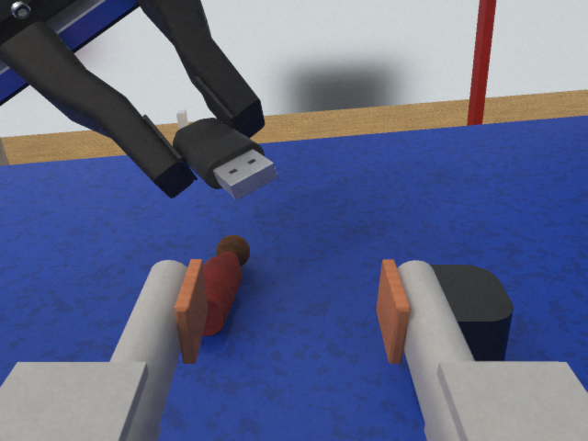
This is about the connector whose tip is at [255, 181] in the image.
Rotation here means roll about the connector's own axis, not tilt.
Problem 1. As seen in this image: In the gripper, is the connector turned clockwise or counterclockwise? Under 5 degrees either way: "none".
clockwise
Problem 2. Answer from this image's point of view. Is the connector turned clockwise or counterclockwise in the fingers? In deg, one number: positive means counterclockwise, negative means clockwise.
-12
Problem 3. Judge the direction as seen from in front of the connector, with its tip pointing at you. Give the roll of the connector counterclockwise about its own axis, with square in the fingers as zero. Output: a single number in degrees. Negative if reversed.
-12
